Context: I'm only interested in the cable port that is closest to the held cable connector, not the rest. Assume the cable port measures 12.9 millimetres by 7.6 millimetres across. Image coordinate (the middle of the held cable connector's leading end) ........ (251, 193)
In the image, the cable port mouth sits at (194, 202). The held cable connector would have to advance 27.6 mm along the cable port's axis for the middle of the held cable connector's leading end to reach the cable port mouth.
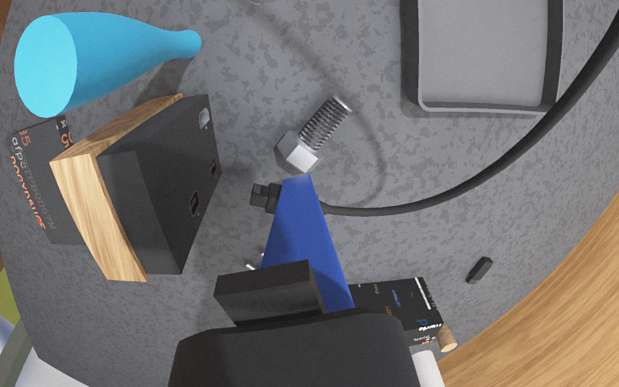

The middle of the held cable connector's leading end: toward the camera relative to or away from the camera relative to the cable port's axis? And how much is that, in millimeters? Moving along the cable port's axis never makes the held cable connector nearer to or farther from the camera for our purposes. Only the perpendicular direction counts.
12 mm away

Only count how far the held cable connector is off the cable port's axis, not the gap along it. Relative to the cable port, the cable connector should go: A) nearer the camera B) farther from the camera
A

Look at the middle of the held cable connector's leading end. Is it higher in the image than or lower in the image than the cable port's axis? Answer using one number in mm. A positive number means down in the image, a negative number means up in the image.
-3

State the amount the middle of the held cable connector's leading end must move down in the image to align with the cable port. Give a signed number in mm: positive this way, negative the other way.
3

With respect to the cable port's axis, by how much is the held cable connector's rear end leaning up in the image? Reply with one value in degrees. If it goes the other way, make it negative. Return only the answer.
-16.0

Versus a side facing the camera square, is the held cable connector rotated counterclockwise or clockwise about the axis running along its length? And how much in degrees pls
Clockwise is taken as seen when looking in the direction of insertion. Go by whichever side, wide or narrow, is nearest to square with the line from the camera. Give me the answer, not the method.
31.7° counterclockwise

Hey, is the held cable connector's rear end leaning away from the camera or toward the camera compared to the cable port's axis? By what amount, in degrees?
11.2° away

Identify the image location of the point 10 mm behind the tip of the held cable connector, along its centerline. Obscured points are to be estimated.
(270, 197)

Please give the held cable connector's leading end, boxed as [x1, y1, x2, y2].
[249, 181, 253, 206]

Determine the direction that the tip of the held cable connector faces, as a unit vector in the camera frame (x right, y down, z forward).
[-0.95, -0.21, -0.22]

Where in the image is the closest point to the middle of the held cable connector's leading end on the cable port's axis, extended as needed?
(247, 199)

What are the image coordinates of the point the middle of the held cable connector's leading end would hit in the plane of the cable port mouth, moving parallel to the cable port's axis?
(201, 197)

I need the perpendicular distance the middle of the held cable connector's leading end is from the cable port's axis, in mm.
12
